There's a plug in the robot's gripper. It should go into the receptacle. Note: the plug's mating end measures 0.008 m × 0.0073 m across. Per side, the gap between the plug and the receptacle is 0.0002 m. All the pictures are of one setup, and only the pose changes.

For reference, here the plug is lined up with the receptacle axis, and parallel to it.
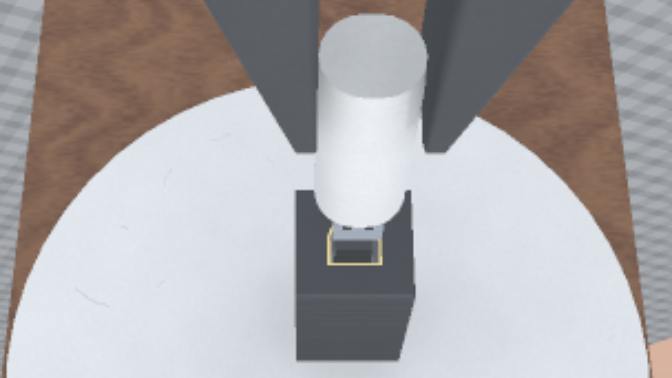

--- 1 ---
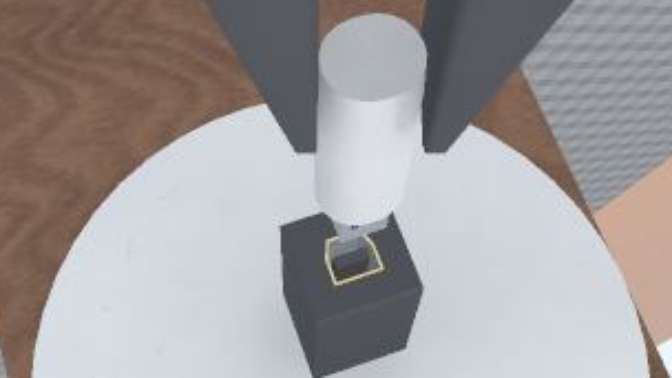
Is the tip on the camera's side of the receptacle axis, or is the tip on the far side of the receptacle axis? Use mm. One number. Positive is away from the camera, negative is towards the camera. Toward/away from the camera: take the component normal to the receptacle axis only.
0.1

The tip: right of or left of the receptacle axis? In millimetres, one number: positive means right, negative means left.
0.0

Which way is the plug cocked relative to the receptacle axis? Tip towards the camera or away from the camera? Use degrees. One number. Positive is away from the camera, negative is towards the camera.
0
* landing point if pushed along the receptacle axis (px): (351, 255)

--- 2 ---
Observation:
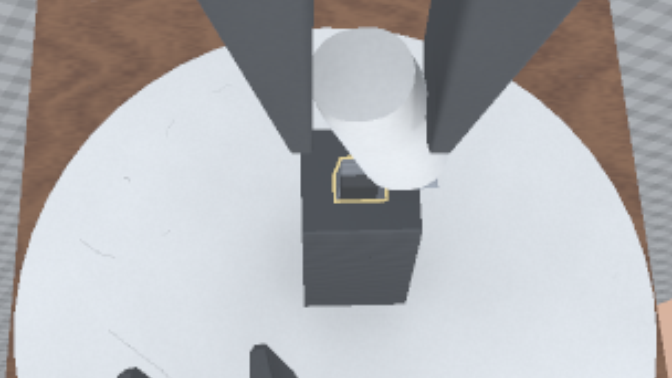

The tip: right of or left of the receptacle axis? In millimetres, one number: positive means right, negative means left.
8.7

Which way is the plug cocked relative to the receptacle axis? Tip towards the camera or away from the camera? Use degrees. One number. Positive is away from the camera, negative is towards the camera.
13
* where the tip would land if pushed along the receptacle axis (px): (410, 185)
